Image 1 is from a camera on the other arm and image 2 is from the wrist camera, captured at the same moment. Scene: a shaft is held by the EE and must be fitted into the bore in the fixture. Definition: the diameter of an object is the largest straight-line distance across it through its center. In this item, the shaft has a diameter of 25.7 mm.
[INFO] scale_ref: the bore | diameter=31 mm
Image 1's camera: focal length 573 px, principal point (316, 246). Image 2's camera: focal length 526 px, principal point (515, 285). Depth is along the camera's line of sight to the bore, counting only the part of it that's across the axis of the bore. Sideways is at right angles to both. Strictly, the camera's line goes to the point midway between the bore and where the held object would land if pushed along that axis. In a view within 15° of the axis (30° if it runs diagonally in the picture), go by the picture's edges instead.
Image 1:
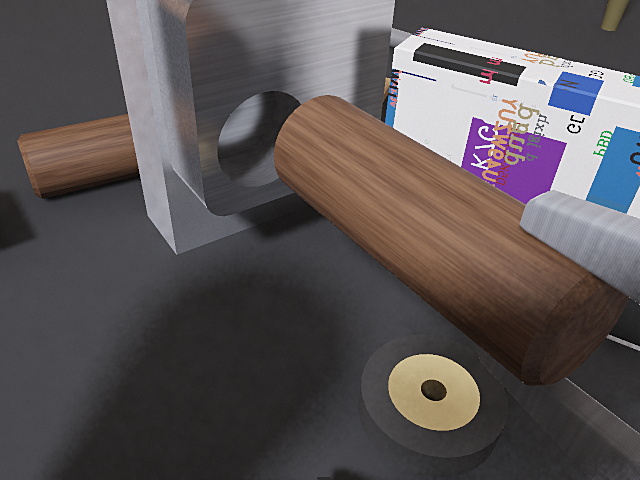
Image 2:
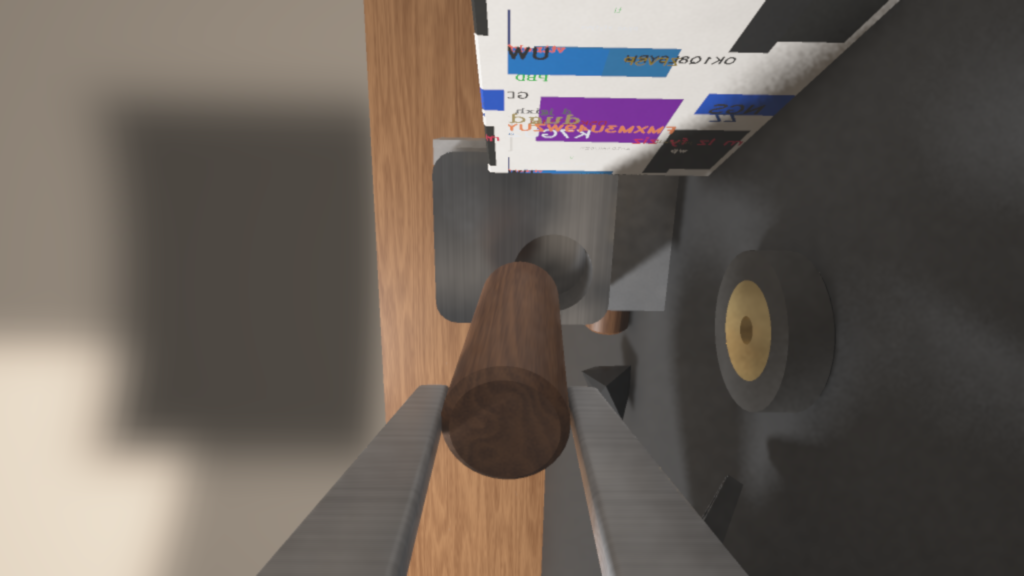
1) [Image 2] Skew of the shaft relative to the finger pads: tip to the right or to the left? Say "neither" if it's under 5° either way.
neither

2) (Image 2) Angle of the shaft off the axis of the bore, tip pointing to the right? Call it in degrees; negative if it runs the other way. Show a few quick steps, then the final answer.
Tip at (520, 296)
50 mm back along its center line: (512, 362)
If it were straight, that would be at (523, 362)
The difference has a component of 10.5 px to the left
At about 4.03 px/mm, that's 10.5 / 4.03 = 2.6 mm
Its rear end leans asin(2.6 / 50) = 3° that way, so its tip points to the right
Answer: 3

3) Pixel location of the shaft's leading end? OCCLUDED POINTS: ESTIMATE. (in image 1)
(313, 141)

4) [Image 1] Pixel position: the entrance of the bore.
(264, 141)

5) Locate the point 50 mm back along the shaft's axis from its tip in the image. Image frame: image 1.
(454, 240)

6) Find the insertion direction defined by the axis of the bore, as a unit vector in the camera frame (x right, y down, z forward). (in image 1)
[-0.56, -0.55, 0.62]

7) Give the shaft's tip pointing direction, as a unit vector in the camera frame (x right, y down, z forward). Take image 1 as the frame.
[-0.56, -0.51, 0.65]

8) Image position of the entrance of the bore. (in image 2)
(552, 273)

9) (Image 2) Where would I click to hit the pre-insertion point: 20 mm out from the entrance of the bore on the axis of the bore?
(556, 290)

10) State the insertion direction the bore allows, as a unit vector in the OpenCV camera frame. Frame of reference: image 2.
[-0.01, -0.30, 0.95]

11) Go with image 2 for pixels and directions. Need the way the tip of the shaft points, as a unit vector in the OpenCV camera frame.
[0.05, -0.30, 0.95]

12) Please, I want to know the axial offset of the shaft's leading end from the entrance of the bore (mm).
26.1 mm

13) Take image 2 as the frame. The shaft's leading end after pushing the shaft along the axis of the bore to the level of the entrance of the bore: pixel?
(519, 274)

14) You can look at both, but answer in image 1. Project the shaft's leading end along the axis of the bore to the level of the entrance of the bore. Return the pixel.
(261, 101)

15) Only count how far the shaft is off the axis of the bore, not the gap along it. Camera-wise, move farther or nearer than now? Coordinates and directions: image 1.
Farther

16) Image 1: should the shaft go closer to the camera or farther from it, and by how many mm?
farther from the camera, 9.9 mm
